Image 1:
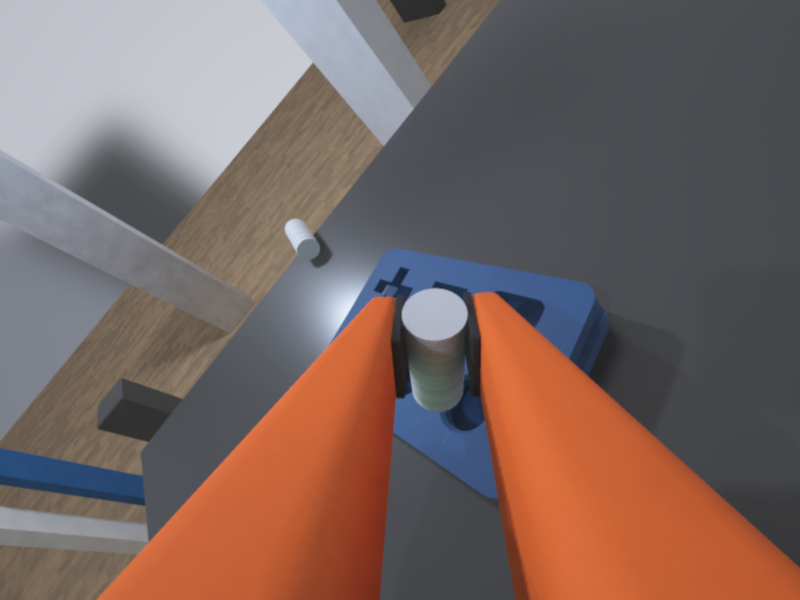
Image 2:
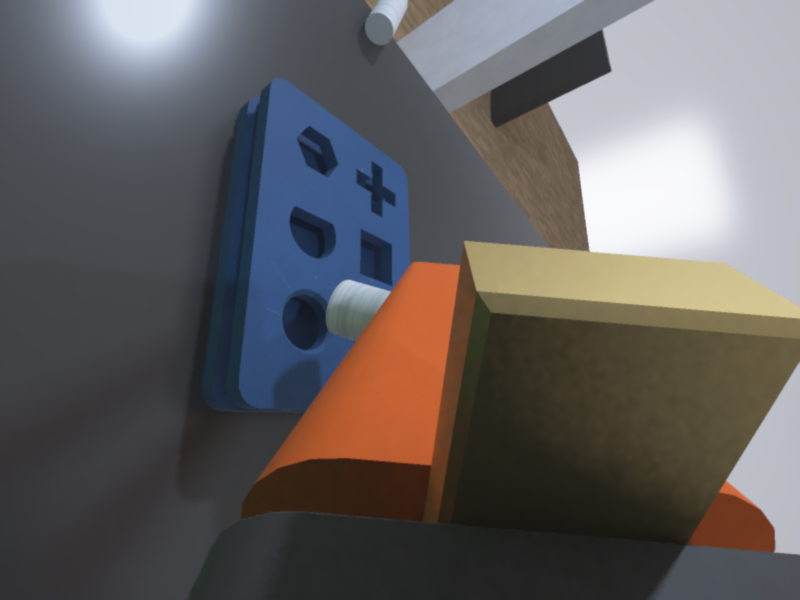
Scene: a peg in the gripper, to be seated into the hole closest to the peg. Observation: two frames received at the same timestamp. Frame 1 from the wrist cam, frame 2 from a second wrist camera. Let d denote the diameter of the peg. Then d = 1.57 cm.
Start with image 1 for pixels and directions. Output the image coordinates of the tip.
(437, 387)

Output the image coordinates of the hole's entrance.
(465, 403)

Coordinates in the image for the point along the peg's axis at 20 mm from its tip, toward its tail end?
(436, 353)

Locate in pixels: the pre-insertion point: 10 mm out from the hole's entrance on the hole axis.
(449, 393)

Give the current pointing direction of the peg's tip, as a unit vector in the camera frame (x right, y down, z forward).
[0.08, 0.66, 0.75]

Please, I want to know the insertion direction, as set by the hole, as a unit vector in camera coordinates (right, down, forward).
[0.57, 0.50, 0.65]

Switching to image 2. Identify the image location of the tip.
(342, 306)

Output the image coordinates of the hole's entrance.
(309, 321)

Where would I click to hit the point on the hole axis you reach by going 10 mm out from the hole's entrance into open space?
(331, 315)

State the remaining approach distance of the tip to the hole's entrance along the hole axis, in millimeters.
15 mm

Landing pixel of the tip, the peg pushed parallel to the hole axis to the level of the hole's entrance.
(307, 316)

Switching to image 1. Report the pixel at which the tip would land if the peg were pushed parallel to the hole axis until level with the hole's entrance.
(461, 402)

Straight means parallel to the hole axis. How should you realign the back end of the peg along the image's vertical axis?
Tilt it down

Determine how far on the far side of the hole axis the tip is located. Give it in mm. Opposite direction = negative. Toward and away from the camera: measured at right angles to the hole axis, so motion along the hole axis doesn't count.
1

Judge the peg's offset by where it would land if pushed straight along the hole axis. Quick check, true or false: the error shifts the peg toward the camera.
False

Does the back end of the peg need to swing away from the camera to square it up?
Yes

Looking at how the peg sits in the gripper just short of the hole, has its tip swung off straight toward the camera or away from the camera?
Its tip has swung 21.4° away from the camera.
